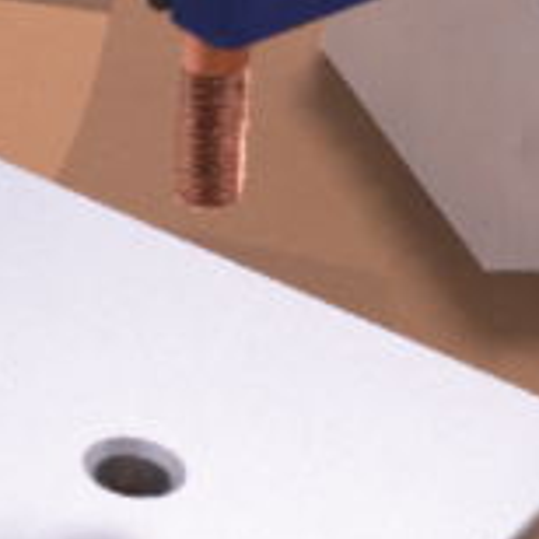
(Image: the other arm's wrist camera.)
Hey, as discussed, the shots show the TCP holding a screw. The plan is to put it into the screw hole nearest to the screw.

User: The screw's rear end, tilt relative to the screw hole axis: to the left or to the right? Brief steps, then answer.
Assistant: Tip at (207, 194)
10 mm back along its center line: (214, 76)
If it were straight, that would be at (231, 72)
The difference has a component of 15.8 px to the left
At about 14.2 px/mm, that's 15.8 / 14.2 = 1.1 mm
Its rear end leans asin(1.1 / 10) = 6° that way, so its tip points to the right
Final answer: Left
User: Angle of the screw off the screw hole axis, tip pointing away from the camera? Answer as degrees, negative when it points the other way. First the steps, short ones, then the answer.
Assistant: If it were straight, the screw would be seen about 61° from end-on
It's seen about 57° from end-on
Its rear end leans 61 - 57 = 4° nearer to the camera, so its tip points further from the camera
Final answer: 4
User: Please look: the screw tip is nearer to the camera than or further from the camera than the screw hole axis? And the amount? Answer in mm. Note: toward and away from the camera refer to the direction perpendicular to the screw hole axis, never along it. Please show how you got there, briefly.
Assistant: Tip at (207, 194), screw hole at (134, 467)
Gap along the axis ≈ 22.7 mm
Pushed straight in, it lands at (158, 444)
Its miss has a component of 27.2 px further from the camera
Scale that way ≈ 7.29 px/mm
Offset = 27.2 / 7.29 = 3.7 mm
Final answer: 3.7 mm further
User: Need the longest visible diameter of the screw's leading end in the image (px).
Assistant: 66
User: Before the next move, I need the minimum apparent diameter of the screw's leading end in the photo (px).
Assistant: 36
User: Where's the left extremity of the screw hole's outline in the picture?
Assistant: (95, 460)
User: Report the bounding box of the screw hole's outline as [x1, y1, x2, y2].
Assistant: [94, 444, 174, 491]
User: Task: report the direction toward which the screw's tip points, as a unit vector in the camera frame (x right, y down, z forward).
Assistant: [0.06, 0.76, 0.65]
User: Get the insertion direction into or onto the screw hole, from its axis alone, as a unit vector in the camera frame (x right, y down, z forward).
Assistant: [-0.07, 0.79, 0.61]
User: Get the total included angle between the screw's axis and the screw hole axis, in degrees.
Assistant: 8
